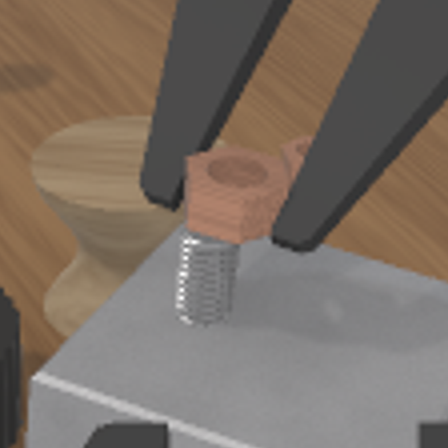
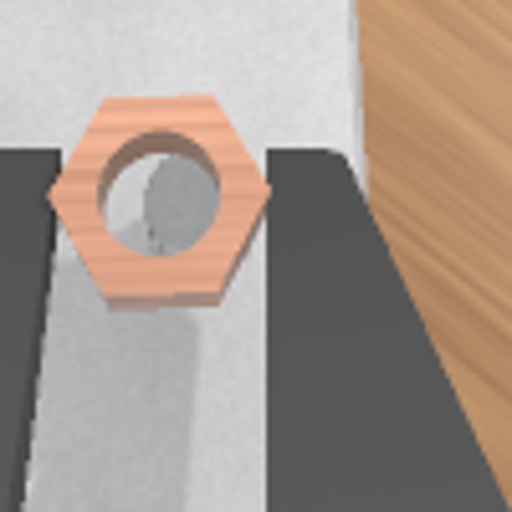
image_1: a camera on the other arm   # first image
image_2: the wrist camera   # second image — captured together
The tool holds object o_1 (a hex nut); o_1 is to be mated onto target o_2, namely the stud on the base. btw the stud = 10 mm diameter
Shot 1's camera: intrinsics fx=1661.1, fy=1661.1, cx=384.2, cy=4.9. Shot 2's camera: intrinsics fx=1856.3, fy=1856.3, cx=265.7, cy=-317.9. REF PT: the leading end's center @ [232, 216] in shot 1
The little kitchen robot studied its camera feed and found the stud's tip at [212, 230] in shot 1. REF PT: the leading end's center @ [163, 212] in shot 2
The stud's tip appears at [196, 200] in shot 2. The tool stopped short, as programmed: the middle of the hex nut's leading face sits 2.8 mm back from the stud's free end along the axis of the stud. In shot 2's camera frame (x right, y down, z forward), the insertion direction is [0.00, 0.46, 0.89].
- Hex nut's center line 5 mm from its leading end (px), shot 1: [235, 190]
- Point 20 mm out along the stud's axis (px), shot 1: [223, 124]
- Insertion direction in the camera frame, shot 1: [-0.13, 0.91, 0.40]
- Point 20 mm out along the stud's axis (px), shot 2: [188, 147]
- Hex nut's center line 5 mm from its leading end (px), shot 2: [161, 201]
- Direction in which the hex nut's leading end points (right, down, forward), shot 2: [-0.01, 0.45, 0.89]
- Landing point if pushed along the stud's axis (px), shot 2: [165, 218]
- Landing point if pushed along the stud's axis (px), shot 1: [230, 230]
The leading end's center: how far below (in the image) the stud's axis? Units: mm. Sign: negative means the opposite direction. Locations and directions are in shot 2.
+1.6
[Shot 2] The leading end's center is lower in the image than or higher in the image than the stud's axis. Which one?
Lower
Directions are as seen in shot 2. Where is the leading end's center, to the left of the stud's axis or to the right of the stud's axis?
Left
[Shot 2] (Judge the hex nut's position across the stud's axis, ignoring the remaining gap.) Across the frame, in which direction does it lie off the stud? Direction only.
left
